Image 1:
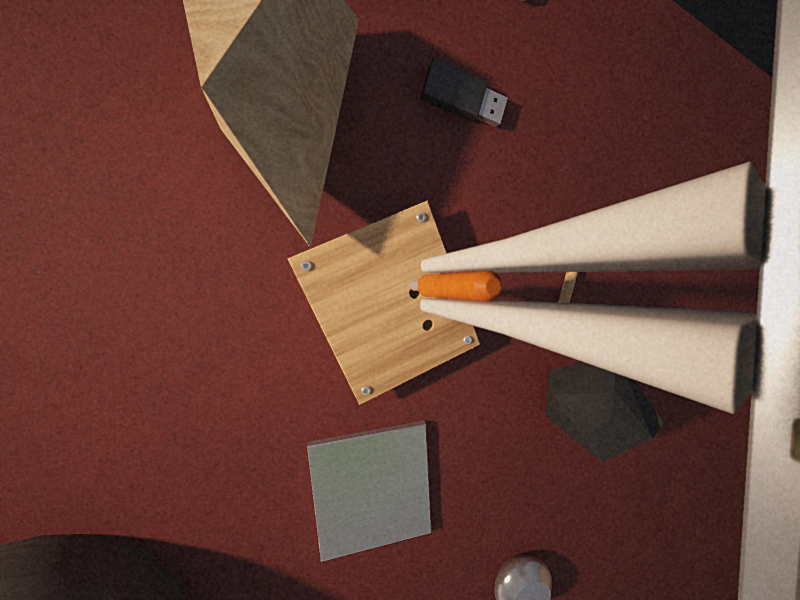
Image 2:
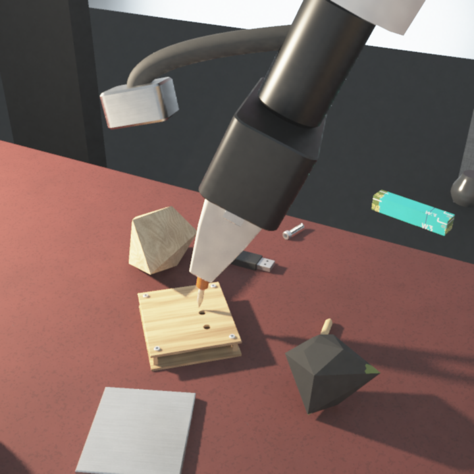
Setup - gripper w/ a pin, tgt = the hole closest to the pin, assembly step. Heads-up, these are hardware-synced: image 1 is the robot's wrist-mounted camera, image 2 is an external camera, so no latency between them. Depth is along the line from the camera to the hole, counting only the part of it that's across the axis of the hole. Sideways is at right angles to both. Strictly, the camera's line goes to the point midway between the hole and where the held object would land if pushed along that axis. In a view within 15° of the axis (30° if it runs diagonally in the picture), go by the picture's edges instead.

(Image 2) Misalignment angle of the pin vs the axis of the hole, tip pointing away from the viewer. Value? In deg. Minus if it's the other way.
-4
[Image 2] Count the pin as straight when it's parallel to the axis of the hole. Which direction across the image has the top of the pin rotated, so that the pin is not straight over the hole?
Right
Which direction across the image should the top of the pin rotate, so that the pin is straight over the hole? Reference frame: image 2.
Left
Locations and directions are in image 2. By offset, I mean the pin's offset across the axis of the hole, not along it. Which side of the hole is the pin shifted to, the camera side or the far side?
The far side, 4.2 mm.
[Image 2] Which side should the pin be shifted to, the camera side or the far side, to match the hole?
The camera side, 4.2 mm.
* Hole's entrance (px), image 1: (415, 292)
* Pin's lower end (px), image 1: (408, 285)
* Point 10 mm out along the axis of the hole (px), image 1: (421, 295)
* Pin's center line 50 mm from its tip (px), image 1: (473, 286)
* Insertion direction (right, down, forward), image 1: [-0.22, -0.15, 0.96]
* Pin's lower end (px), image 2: (198, 307)
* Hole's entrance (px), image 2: (202, 312)
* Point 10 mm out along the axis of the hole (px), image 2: (202, 301)
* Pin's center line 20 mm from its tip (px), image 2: (202, 285)
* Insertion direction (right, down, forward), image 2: [-0.01, 0.85, 0.53]
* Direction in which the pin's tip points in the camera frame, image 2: [-0.16, 0.87, 0.46]
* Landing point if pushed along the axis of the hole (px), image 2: (198, 309)
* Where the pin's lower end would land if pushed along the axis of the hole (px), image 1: (407, 284)
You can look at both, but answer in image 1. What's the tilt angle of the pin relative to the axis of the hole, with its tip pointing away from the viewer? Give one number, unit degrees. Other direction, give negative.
-5
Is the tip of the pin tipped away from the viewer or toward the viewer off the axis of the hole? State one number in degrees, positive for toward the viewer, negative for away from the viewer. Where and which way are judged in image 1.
5
